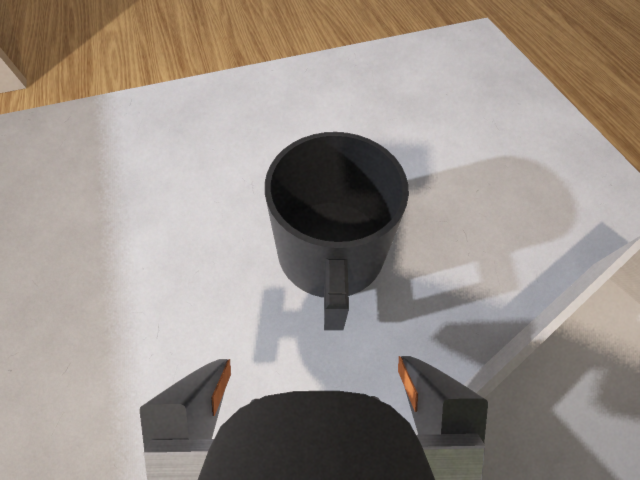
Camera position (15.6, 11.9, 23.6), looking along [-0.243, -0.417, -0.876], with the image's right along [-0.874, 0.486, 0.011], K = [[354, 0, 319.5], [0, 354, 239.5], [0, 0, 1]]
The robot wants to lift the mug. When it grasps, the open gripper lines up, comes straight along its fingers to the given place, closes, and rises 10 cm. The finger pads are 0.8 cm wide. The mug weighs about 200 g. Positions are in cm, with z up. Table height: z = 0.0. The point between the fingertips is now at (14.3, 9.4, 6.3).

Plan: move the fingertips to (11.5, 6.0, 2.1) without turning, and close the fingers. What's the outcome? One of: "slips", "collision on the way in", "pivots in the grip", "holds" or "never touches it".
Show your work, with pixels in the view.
Open fingertips: (265, 305) and (389, 304)
Their height above the table: 2.1 cm
Way in: clear.
The fingers overlap it by 2.9 cm from their tips.
Width at the pads: 1.2 cm
Once gripped, the pads press on it head-on.
Weight: about 200 g
Center of mass: (333, 232)
The pads can hold that.
Answer: holds

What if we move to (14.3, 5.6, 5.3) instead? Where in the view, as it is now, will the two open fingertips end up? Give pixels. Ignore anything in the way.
(207, 305) and (354, 303)

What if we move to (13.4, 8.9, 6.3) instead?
(245, 347) and (408, 345)

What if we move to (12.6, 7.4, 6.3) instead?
(246, 313) and (402, 311)
